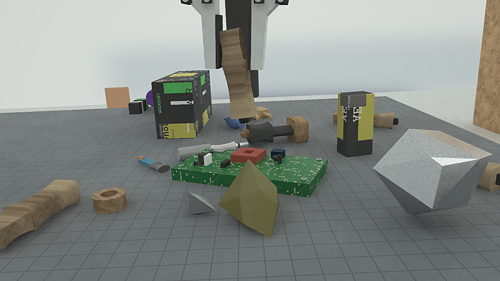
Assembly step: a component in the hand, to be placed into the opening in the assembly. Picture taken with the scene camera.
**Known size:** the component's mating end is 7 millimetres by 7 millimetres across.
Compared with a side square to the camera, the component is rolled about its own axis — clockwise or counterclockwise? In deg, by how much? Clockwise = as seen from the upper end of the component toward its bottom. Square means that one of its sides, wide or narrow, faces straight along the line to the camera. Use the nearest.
Can't tell exactly from this view: probably between 32° clockwise and 19° counterclockwise. A closer look or another angle would help.
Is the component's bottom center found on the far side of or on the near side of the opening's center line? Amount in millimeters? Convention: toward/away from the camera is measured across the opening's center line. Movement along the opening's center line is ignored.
Can't tell exactly from this view: somewhere between 12.0 mm to the near side and 0.0 mm. A closer look or another angle would help.
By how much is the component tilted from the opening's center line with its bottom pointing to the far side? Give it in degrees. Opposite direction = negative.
-3
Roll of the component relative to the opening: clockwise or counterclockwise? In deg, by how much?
Hard to tell from this view: somewhere between 5° clockwise and 46° counterclockwise. A closer look or another angle would help.
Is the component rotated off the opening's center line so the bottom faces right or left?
right
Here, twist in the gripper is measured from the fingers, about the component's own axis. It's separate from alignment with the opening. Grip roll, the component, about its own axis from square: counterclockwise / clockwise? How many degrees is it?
Hard to tell from this view: probably between 24° clockwise and 27° counterclockwise. I'd look again from closer, or from another side.
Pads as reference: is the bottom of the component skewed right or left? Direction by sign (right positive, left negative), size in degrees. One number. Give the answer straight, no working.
10
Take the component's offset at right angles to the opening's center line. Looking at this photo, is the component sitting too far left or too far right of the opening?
It's sitting too far left.
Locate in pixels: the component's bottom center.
(245, 122)
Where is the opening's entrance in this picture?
(248, 151)
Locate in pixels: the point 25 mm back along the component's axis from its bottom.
(240, 89)
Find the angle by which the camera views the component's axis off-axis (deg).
80
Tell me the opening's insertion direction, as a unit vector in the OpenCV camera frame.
[0.04, 0.97, 0.26]
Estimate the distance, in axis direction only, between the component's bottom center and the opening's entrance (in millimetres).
24.0
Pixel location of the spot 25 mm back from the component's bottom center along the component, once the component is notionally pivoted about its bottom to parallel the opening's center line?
(244, 89)
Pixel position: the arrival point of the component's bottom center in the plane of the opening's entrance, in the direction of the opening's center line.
(246, 153)
